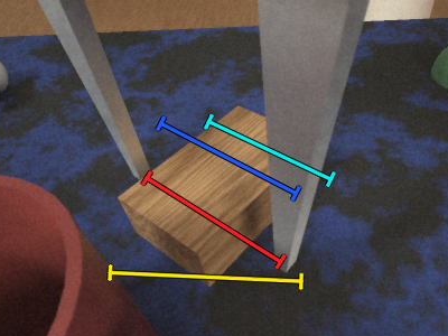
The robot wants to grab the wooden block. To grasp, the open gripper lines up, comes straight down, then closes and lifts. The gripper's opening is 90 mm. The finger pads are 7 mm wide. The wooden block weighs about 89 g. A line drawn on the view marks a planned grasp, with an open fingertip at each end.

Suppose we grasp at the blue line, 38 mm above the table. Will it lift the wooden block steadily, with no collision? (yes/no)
no
